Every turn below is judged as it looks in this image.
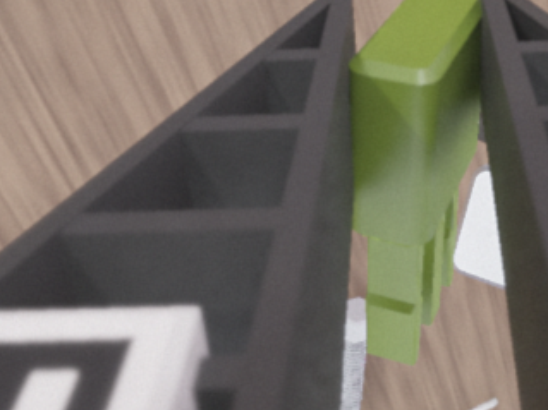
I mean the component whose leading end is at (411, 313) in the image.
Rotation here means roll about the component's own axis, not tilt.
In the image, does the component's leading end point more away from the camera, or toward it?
away
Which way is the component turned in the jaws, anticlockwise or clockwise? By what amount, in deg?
19° clockwise
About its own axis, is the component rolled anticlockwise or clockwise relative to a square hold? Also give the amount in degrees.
19° clockwise
